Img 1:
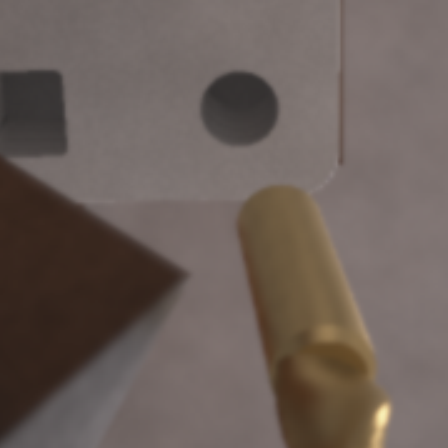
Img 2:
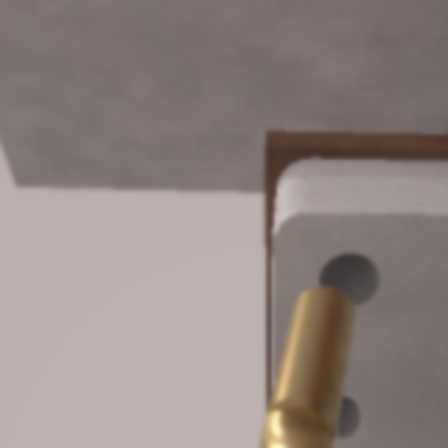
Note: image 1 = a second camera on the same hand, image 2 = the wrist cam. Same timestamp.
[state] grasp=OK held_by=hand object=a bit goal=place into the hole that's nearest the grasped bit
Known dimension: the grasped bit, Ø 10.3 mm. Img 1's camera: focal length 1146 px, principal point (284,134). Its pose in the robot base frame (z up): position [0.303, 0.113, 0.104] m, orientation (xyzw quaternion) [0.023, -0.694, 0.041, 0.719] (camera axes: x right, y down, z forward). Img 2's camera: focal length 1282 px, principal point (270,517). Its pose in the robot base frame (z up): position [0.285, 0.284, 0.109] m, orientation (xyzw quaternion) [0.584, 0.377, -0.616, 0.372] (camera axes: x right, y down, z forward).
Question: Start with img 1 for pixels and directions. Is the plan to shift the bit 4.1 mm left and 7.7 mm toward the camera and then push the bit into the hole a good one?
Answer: No. Swing the bit's rear end 5° left and 4° toward the camera, pivoting on its leading end. Then make that move, and guide it straight in.
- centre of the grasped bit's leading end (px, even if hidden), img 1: (277,219)
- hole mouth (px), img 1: (239,109)
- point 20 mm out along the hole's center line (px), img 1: (240,155)
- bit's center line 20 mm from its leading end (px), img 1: (301,300)
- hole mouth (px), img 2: (349,280)
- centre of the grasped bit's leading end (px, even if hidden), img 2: (324,312)
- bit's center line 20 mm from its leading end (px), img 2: (311,375)
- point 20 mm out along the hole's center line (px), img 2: (349,342)
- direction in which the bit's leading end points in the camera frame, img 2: [0.13, -0.60, 0.78]
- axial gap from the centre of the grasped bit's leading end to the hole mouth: 22.8 mm
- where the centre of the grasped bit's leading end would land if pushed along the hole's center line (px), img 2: (326,242)
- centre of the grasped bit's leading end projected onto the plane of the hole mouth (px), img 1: (271,159)
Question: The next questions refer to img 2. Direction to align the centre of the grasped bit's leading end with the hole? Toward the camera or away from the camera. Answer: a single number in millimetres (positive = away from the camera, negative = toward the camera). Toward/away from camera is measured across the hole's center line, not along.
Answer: 7.6
